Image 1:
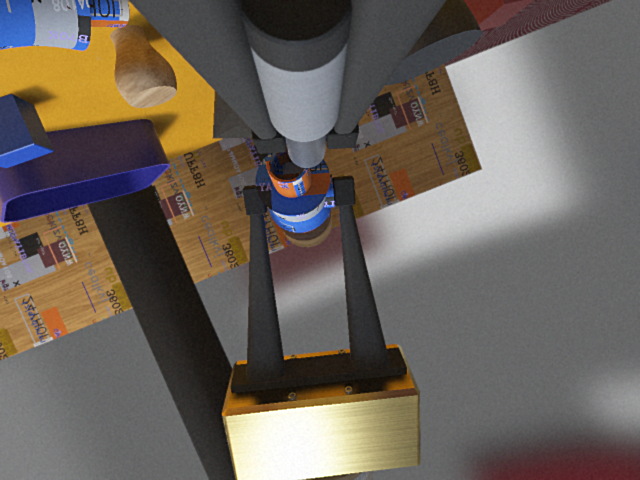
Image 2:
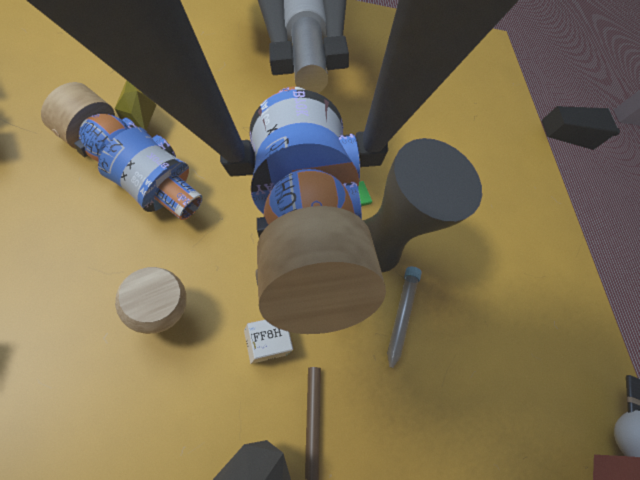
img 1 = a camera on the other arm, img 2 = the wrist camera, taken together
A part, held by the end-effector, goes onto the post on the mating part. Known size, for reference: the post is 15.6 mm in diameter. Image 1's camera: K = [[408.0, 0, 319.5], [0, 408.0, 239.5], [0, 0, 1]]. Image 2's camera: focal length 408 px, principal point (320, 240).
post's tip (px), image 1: (306, 149)
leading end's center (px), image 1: (287, 163)
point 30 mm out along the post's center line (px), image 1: (308, 169)
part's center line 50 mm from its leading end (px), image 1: (298, 198)
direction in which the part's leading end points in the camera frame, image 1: [-0.06, -0.23, -0.97]
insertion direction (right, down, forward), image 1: [0.01, -0.11, -0.99]
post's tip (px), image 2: (311, 79)
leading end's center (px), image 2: (292, 107)
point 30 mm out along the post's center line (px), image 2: (316, 122)
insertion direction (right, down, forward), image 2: [-0.08, -0.83, 0.56]
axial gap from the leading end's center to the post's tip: 17.9 mm
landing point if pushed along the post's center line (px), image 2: (291, 82)
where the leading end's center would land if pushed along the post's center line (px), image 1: (284, 150)
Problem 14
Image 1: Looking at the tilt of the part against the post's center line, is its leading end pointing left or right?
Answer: left
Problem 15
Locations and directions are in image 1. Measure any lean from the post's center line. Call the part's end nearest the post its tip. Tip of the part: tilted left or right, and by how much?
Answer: Left by 3°
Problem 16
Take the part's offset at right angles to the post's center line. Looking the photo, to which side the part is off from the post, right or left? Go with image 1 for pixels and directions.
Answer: Left
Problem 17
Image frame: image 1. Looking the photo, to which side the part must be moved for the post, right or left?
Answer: Right
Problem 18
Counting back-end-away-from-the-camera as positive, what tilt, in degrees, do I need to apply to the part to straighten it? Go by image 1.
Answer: 8 degrees
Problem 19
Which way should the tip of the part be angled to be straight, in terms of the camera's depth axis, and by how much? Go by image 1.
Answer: Toward the camera, 8°
